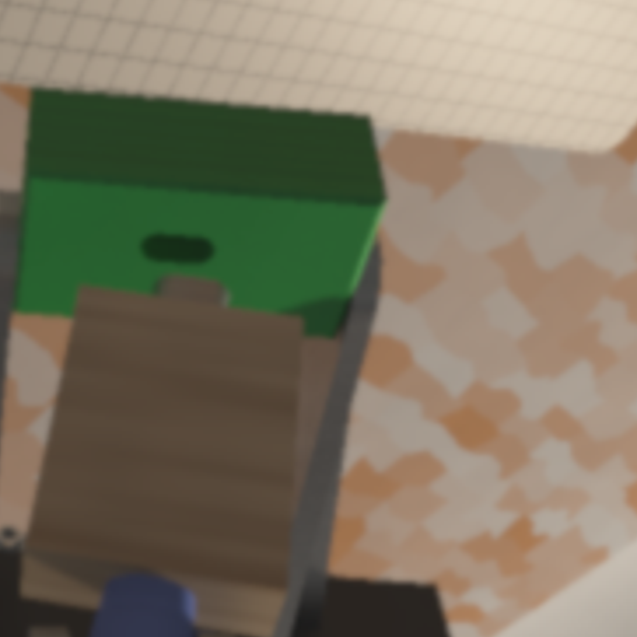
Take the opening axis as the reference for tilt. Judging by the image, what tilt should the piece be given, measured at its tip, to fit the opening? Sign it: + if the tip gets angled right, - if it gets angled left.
-8°
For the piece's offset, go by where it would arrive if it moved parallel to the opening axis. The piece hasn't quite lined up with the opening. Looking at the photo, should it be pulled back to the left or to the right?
It should be pulled back to the left.
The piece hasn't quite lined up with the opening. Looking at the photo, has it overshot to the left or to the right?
It has overshot to the right.
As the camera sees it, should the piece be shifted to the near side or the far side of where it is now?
the far side
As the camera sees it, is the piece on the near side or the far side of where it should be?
the near side
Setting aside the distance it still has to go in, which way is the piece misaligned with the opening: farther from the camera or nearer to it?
Nearer
